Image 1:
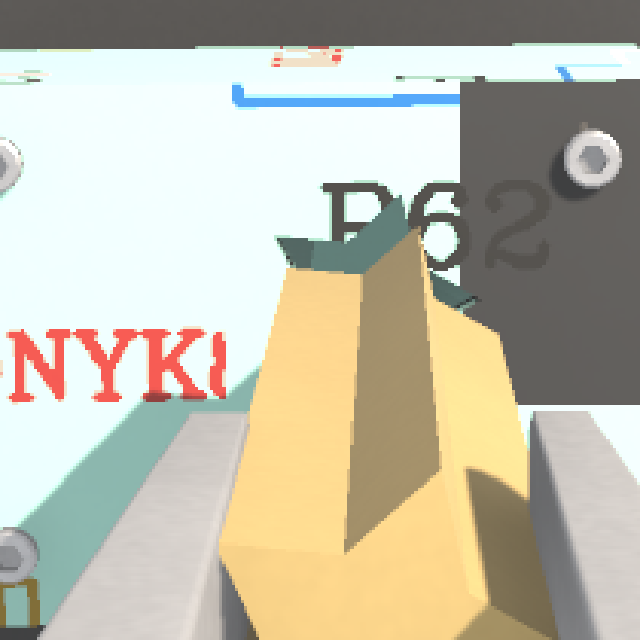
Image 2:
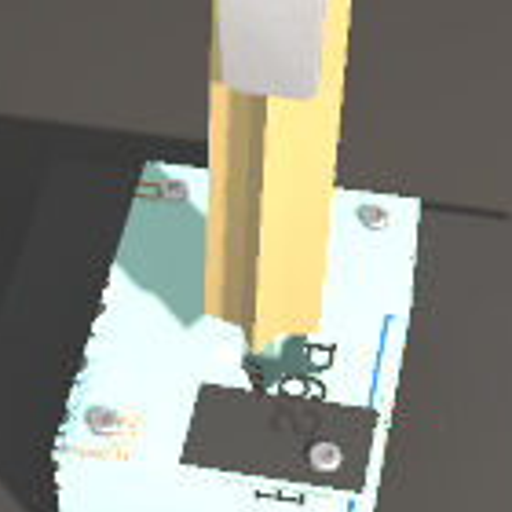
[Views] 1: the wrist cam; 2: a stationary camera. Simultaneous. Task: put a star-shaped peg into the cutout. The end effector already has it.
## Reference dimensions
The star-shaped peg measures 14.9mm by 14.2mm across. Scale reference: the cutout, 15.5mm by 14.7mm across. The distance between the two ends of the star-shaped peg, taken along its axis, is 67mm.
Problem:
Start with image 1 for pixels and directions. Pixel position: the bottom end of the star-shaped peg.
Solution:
[382, 335]

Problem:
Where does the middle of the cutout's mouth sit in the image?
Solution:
[367, 300]

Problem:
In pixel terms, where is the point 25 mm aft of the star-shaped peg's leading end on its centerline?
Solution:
[381, 417]

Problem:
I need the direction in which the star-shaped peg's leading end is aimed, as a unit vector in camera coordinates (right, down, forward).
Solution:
[-0.01, -0.14, 0.99]

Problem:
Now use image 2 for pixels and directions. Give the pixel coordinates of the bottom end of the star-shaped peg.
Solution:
[265, 310]

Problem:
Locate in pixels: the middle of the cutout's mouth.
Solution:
[269, 351]

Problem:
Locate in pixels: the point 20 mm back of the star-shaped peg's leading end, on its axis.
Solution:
[271, 203]

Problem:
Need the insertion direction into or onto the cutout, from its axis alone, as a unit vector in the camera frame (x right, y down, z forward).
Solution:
[0.04, 0.67, 0.74]

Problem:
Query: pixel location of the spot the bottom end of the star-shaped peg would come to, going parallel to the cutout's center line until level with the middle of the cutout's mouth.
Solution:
[265, 357]

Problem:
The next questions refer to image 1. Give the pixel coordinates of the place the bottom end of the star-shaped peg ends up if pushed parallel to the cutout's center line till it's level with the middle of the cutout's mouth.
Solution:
[382, 305]

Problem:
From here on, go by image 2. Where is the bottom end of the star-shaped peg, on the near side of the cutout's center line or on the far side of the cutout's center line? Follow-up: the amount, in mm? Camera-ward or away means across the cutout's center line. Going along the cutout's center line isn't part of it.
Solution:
1.0 mm to the near side

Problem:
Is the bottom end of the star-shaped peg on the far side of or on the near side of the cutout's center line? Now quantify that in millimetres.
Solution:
1.0 mm to the near side

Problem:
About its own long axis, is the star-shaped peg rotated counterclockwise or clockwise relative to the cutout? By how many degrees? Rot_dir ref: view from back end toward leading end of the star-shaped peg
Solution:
0.3° clockwise

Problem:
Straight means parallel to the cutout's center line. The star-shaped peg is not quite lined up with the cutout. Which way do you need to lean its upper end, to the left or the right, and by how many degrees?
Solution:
To the left, 2.2°

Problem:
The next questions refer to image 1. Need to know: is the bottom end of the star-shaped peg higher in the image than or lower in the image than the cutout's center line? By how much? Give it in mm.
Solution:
0.3 mm lower
